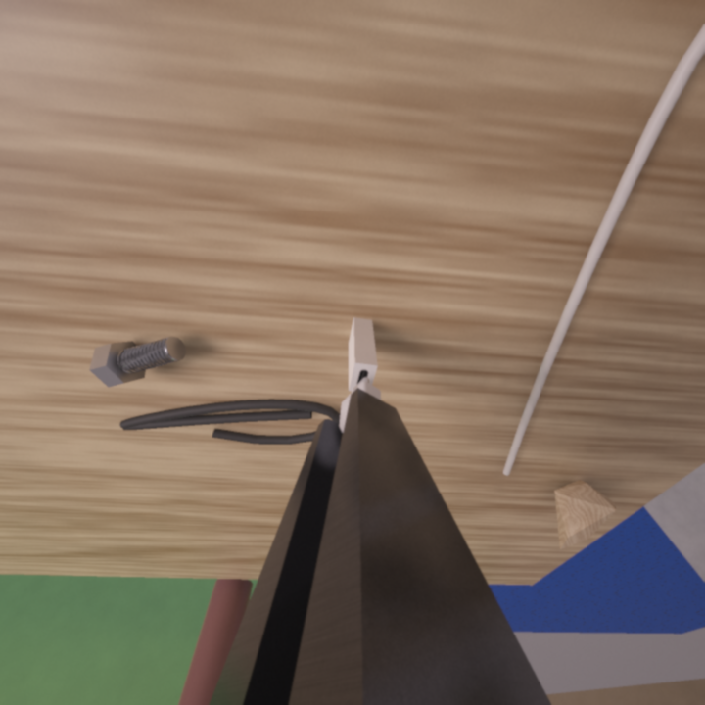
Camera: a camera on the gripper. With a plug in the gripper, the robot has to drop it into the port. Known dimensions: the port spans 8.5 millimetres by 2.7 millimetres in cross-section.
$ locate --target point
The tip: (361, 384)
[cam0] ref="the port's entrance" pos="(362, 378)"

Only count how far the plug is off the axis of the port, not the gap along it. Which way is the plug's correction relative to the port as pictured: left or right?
Right
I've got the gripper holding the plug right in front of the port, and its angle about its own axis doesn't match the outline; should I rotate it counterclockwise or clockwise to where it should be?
Rotate it 27° counterclockwise.
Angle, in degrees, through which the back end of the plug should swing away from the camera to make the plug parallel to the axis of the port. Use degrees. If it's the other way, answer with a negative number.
6
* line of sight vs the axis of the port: 42°
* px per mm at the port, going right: 2.6
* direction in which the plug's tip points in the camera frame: [0.04, -0.51, 0.86]
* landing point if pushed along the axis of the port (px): (360, 378)
